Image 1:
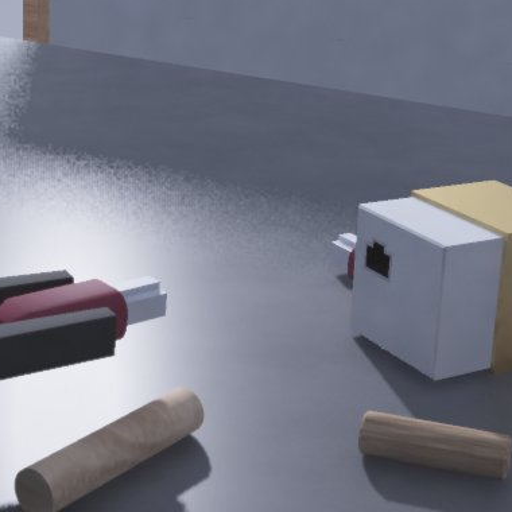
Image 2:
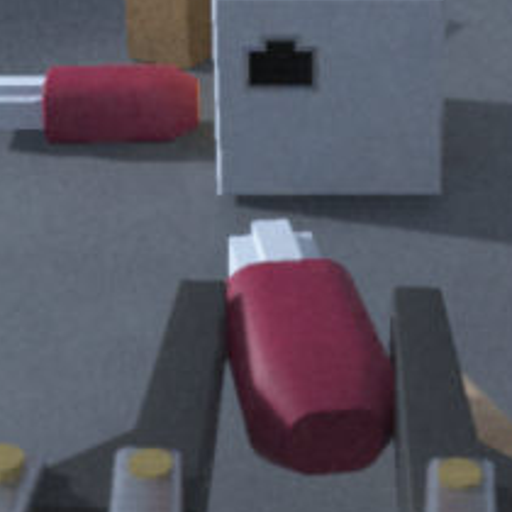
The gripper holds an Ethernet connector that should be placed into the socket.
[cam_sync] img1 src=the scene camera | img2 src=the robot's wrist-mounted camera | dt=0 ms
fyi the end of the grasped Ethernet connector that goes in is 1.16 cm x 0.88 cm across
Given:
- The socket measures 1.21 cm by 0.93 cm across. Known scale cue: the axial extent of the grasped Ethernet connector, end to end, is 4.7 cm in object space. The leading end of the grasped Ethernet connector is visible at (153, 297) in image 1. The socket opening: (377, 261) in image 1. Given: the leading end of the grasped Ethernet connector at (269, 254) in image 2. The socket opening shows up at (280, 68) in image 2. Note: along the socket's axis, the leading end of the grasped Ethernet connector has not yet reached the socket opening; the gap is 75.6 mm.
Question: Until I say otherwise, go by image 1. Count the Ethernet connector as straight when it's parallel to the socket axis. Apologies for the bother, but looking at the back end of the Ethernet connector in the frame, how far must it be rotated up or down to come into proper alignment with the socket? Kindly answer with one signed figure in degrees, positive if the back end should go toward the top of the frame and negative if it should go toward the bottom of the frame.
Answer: +4.1°
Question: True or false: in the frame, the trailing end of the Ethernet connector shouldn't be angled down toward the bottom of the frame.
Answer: True
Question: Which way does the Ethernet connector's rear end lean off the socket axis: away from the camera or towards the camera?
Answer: Towards
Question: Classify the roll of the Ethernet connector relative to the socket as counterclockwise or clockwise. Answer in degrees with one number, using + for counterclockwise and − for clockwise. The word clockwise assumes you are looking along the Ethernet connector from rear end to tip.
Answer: -1.8
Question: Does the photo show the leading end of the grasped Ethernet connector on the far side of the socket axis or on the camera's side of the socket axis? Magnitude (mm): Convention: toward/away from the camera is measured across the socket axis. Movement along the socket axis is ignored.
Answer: 1 mm to the camera's side
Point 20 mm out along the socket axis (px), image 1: (322, 270)
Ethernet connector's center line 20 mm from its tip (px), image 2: (293, 323)
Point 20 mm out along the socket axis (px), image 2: (277, 109)
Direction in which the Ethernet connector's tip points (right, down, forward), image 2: [-0.18, -0.36, 0.92]
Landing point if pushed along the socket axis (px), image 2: (284, 66)
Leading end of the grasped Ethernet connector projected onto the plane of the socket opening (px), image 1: (379, 260)
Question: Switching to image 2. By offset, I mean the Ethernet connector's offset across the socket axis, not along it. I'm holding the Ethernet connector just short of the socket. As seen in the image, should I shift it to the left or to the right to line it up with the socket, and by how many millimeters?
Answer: To the left, 1 mm
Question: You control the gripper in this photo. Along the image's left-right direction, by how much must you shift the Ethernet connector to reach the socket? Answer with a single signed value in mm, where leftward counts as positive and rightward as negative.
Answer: +1 mm
